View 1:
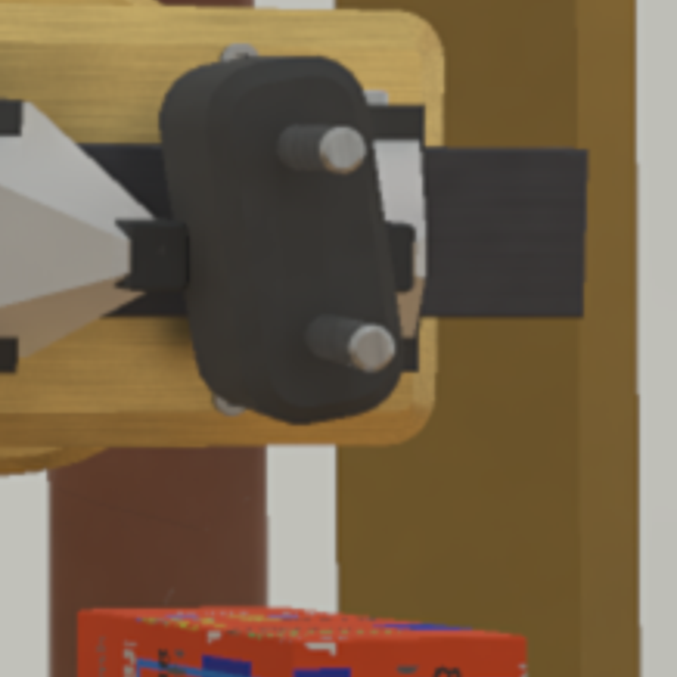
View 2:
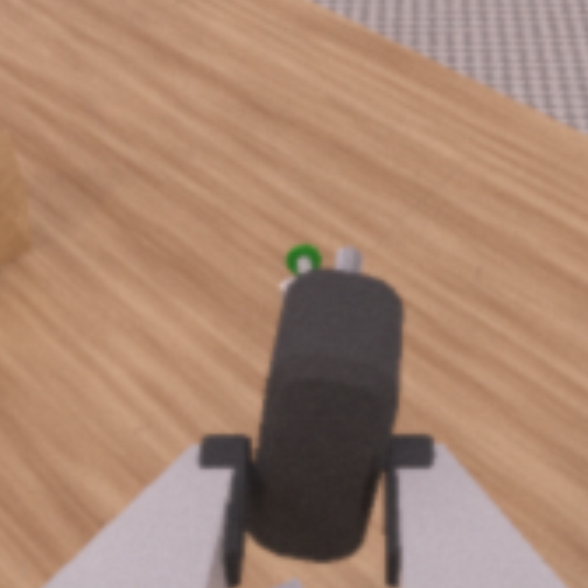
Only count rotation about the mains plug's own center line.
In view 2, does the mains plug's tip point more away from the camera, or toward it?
Away
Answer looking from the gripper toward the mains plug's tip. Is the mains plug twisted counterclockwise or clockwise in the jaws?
Clockwise
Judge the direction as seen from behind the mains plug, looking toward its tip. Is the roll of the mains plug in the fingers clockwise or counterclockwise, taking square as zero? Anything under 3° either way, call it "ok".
Clockwise
